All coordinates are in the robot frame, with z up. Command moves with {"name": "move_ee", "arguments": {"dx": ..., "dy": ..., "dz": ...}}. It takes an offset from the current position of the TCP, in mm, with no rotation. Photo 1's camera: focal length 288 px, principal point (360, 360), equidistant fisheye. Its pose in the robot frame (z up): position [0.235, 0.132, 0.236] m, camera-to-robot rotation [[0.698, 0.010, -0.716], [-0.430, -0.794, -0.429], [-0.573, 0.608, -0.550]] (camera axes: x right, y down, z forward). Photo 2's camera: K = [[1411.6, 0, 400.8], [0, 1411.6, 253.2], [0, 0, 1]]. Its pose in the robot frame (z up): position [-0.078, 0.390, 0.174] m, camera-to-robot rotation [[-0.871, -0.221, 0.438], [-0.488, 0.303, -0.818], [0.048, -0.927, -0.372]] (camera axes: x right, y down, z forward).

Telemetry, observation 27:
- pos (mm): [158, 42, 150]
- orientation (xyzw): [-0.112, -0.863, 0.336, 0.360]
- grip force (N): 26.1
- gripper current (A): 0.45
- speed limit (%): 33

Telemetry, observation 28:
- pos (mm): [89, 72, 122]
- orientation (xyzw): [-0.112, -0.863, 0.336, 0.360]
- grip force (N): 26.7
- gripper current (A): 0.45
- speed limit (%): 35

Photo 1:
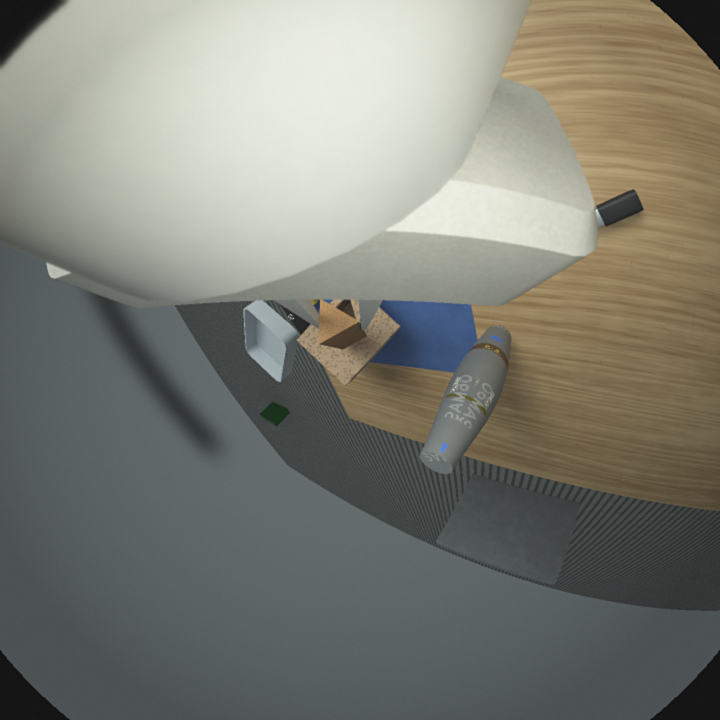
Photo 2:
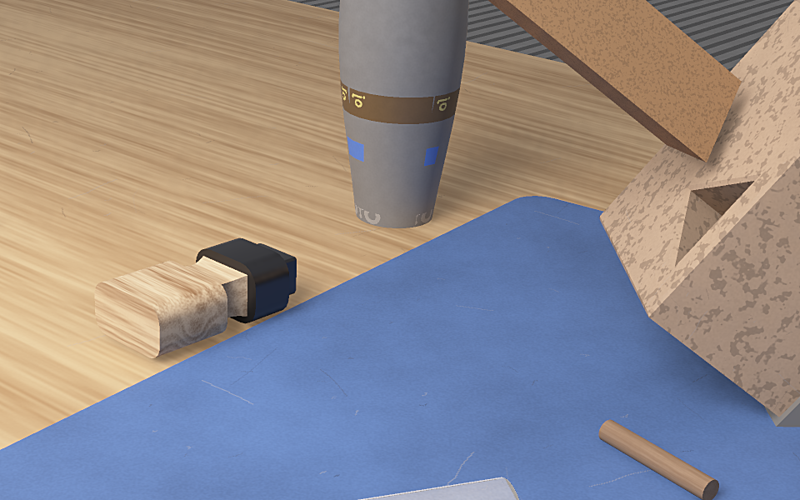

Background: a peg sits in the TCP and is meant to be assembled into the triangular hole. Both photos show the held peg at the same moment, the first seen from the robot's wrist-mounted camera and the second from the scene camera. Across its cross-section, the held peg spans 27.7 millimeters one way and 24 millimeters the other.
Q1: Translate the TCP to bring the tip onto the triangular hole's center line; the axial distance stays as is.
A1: {"name": "move_ee", "arguments": {"dx": -5, "dy": 24, "dz": -12}}
